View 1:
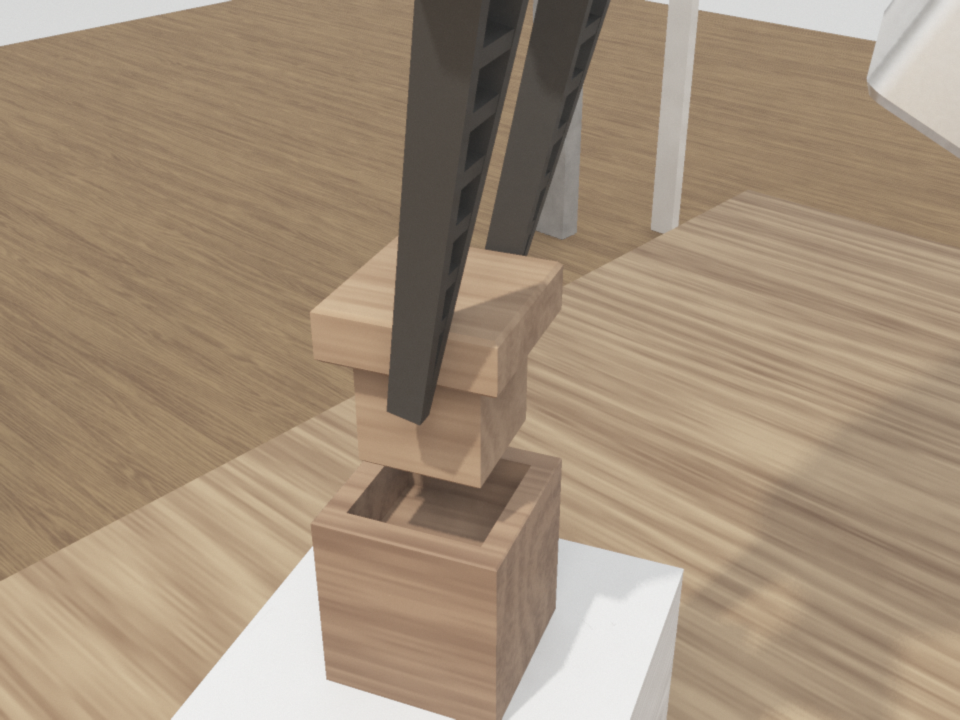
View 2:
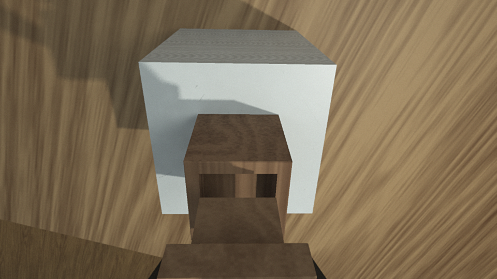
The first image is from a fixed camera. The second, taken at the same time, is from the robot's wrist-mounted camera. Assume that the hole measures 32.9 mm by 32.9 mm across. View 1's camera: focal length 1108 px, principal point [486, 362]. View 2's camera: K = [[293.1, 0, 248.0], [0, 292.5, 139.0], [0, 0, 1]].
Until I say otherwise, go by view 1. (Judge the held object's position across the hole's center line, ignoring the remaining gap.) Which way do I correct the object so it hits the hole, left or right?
left

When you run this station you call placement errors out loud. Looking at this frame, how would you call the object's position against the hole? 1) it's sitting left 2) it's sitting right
2
